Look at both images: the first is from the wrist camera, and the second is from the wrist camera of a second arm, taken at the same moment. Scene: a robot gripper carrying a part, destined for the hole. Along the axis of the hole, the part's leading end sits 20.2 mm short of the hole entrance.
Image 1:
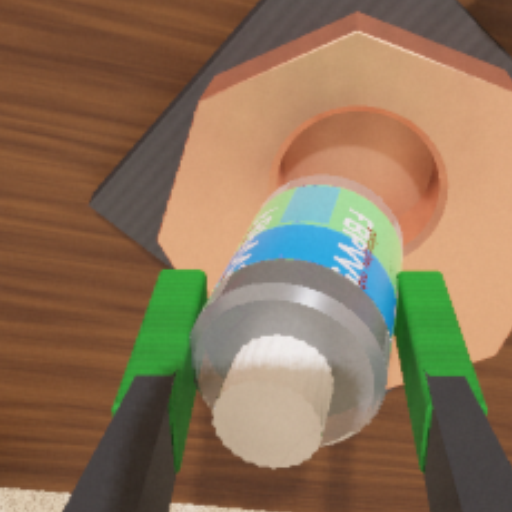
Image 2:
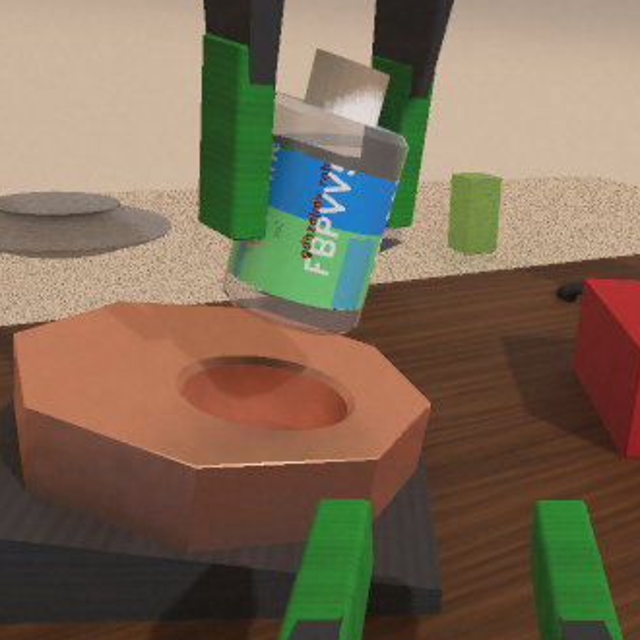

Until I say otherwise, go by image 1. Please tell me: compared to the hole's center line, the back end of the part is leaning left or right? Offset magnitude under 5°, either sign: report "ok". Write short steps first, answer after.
Leading end at (328, 241)
50 mm back along its center line: (284, 373)
If it were straight, that would be at (316, 382)
The difference has a component of 32.8 px left
At about 5.72 px/mm, that's 32.8 / 5.72 = 5.7 mm
Its back end leans asin(5.7 / 50) = 7° that way, so its leading end points right
=> left

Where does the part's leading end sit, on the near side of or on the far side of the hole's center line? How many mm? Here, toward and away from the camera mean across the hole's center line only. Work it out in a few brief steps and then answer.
Image 1: leading end at (328, 241), hole at (357, 192)
Image 2: leading end at (289, 312), hole at (268, 390)
Let g be the gap along the axis, d the offset away from image 1's camera, and s the offset to the right in image 1
s ≈ -6.6 mm
In image 1 it looks 11.8 mm out along the axis: 0.43 g + 0.9 d + 0.04 s = 11.8
In image 2 it looks 21.3 mm out along the axis: 0.91 g + 0.32 d - 0.25 s = 21.3
Solving: g = 20.3 mm, d = 3.7 mm
=> far side, 3.7 mm

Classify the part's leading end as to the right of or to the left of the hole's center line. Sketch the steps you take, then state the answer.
Leading end at (328, 241), hole at (357, 192)
Gap along the axis ≈ 20.2 mm
Pushed straight in, it lands at (331, 203)
Its miss has a component of 25.2 px left
Scale that way ≈ 3.82 px/mm
Offset = 25.2 / 3.82 = 6.6 mm
=> left

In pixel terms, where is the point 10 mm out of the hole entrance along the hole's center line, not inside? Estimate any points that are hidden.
(357, 209)

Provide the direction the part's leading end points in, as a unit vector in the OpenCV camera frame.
[0.17, -0.44, 0.88]

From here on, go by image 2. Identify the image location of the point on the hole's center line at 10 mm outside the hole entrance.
(272, 355)

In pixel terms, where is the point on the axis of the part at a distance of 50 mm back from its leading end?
(339, 118)

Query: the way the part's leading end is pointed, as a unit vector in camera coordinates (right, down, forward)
[-0.32, 0.88, 0.35]

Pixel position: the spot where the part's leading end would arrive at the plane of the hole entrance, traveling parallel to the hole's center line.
(280, 381)

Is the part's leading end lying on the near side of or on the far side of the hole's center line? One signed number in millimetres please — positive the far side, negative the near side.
+7.1
